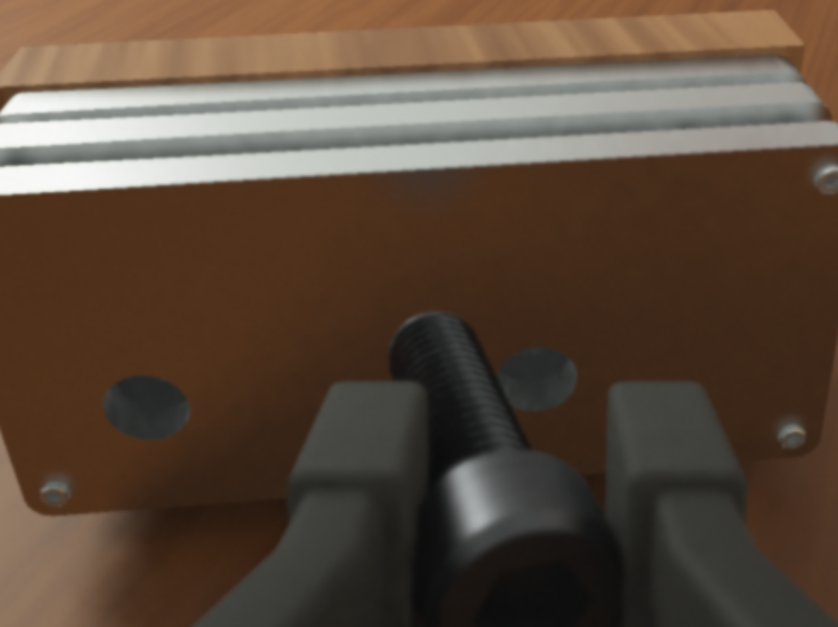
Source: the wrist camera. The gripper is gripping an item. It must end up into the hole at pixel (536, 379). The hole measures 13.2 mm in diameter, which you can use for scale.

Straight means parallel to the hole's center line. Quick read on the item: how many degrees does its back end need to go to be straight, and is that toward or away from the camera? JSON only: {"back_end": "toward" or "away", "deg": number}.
{"back_end": "away", "deg": 10}
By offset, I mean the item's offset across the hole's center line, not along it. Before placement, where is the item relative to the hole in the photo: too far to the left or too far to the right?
It's too far to the left.
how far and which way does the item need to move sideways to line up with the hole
14 mm right
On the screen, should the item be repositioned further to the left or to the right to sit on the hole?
It should be repositioned further to the right.
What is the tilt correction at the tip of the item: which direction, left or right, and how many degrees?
Right, 10°
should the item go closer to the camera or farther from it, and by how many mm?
farther from the camera, 28 mm
